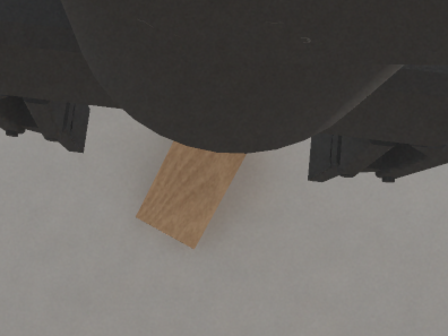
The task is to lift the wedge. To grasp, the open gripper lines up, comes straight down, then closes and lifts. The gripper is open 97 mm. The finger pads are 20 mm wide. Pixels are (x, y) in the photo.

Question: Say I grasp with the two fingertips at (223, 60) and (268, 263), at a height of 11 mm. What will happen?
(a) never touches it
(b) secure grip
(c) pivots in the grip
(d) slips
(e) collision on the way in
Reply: d
